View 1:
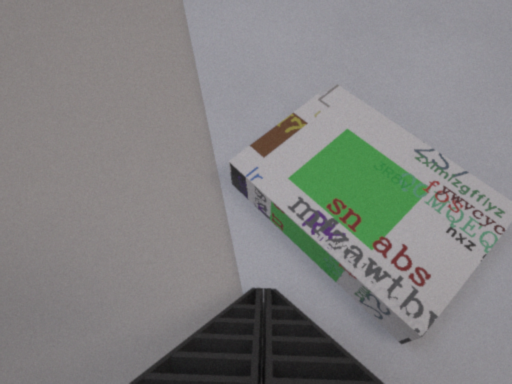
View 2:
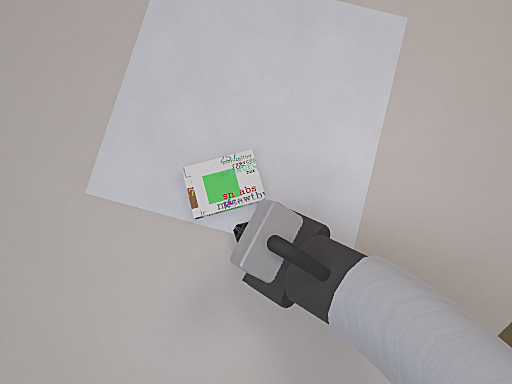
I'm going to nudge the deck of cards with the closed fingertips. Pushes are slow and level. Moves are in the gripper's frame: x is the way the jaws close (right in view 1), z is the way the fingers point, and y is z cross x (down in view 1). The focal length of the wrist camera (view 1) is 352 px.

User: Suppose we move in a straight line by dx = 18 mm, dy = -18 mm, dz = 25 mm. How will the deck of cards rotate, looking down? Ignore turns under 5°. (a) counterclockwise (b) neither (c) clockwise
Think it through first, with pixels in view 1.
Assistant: The push goes from (263, 297) to (313, 216).
In view 1, it goes mostly up.
The center of mass is at (363, 195). Projected to the push's height, it's at (360, 200).
The push's line passes left of the center of mass.
Pushing up, left of the center of mass, turns it clockwise.
Answer: c

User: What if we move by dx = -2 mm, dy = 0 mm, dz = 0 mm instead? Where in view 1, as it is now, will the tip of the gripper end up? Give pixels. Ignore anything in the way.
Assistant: (259, 297)

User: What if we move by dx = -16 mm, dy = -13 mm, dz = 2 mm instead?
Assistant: (214, 261)
